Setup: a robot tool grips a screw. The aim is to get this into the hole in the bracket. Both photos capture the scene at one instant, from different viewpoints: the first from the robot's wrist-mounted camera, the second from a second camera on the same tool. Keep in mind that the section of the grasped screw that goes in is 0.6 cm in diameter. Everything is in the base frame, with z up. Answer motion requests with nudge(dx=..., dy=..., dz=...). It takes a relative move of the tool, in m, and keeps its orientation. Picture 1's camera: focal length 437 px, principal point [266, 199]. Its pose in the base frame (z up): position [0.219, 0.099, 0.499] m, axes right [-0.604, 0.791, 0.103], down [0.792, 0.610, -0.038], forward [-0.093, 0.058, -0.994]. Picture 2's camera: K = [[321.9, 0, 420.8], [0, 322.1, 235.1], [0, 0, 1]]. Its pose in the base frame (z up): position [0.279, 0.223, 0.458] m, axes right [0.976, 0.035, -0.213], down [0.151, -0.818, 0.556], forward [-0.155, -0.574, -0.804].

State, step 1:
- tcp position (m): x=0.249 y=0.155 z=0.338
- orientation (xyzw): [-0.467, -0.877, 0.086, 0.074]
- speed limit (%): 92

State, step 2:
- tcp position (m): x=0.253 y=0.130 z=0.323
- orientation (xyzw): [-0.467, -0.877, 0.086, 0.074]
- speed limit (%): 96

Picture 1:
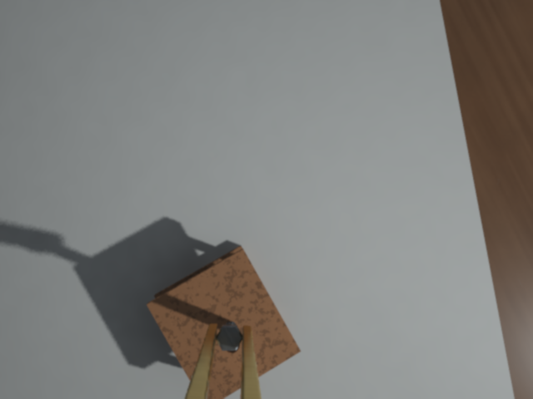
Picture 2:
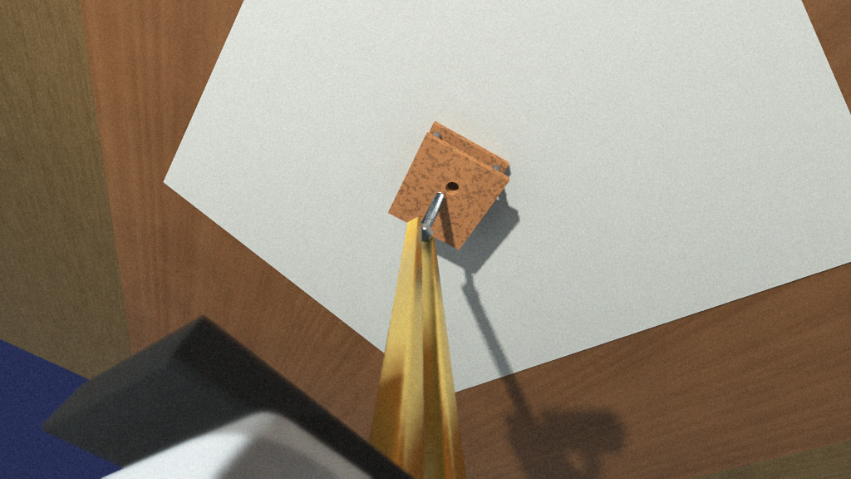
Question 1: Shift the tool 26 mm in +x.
nudge(dx=0.026, dy=0.000, dz=0.000)

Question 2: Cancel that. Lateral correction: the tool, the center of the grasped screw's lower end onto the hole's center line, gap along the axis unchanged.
nudge(dx=0.006, dy=0.005, dz=0.000)

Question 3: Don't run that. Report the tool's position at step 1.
x=0.249 y=0.155 z=0.338

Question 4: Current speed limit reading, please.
96%
